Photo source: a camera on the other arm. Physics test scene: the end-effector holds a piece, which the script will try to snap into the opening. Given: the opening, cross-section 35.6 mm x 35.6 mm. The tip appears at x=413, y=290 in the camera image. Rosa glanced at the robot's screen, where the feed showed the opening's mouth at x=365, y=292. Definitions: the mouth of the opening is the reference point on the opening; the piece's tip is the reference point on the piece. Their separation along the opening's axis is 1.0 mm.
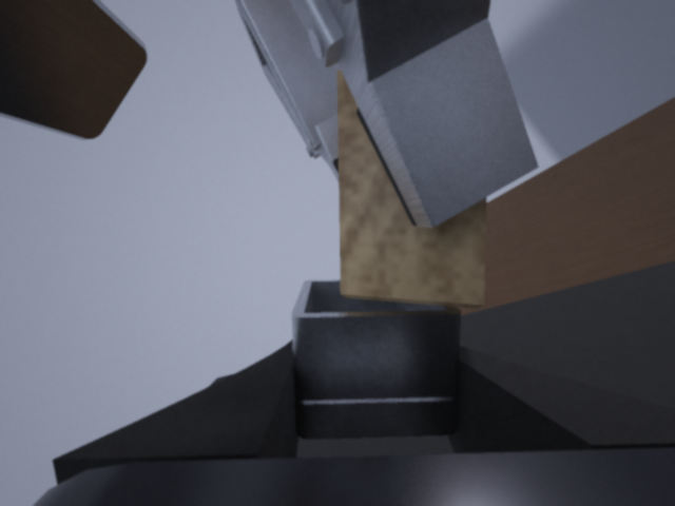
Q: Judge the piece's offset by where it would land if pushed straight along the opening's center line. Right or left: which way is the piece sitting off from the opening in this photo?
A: right
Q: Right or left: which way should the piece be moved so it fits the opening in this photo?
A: left
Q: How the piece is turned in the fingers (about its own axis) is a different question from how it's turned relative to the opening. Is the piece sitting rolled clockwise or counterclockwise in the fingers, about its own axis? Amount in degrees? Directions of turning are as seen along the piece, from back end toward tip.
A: clockwise, 29°
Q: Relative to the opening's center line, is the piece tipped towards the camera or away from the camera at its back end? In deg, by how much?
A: away, 2°
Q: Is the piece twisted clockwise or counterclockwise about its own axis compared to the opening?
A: clockwise
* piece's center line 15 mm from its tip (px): x=413, y=240
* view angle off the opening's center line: 75°
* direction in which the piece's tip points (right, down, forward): [0.02, 1.00, 0.08]
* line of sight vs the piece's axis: 78°
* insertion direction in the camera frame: [0.02, 0.99, 0.12]
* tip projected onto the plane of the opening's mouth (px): x=413, y=293
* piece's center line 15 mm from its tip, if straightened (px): x=414, y=241
